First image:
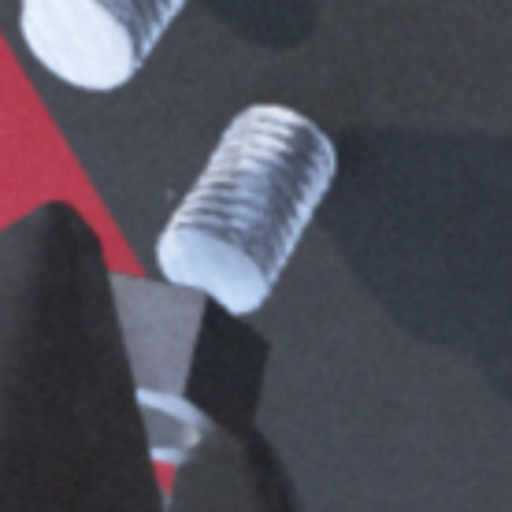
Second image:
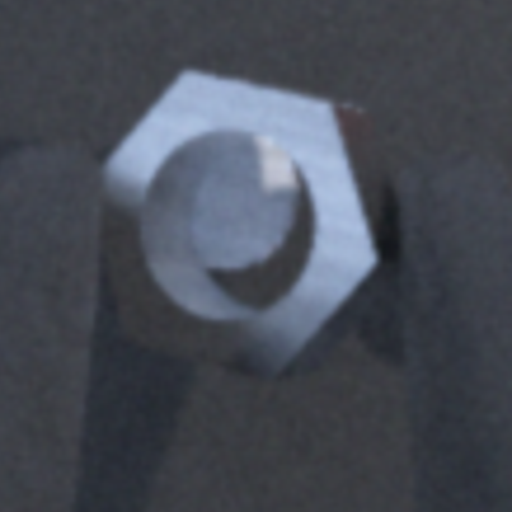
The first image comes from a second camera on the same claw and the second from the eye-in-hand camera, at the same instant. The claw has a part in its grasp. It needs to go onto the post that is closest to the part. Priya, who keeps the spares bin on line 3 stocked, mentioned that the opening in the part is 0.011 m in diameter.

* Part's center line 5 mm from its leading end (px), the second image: [247, 223]
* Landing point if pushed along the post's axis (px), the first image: [199, 242]
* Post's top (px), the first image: [209, 273]
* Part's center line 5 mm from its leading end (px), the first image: [138, 377]
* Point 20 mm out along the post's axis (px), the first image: [97, 464]
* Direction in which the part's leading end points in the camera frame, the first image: [0.23, -0.84, 0.49]
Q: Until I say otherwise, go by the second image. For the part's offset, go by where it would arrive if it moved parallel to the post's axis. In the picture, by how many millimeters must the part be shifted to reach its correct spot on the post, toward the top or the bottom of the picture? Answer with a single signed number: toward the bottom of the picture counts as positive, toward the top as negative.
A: -1 mm
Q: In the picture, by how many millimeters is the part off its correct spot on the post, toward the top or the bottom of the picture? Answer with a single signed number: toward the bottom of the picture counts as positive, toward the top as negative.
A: +1 mm
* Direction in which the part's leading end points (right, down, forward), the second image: [0.33, 0.18, 0.93]
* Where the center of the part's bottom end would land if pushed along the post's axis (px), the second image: [273, 217]
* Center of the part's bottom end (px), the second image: [274, 222]
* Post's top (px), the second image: [224, 194]
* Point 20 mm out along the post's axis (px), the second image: [219, 204]
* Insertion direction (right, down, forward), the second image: [-0.01, 0.15, 0.99]
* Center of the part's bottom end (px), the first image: [154, 317]
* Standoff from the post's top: 0.8 cm
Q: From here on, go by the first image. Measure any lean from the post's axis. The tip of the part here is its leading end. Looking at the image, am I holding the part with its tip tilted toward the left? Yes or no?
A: Yes
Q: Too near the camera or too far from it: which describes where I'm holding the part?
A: Too near the camera.
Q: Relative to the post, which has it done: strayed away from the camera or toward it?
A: toward
